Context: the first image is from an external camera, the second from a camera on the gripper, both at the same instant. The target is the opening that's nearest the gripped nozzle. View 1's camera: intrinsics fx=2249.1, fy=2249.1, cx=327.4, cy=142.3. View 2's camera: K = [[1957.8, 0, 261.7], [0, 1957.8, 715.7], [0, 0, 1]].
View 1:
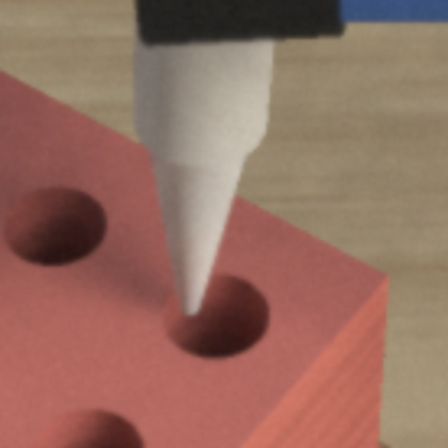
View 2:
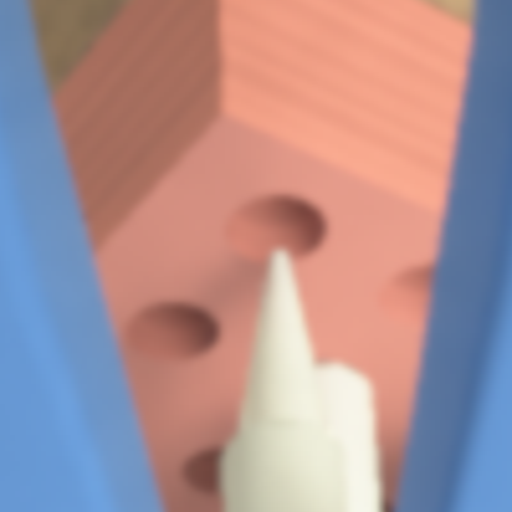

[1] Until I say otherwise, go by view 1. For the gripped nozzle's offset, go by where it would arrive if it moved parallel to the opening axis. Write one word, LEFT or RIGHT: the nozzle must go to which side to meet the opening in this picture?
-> RIGHT
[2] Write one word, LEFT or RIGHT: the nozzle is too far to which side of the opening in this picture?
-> LEFT
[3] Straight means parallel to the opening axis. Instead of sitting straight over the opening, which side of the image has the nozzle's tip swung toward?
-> Left
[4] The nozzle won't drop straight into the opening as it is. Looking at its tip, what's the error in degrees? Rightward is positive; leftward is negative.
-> -4°
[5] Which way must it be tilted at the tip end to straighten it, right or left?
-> right
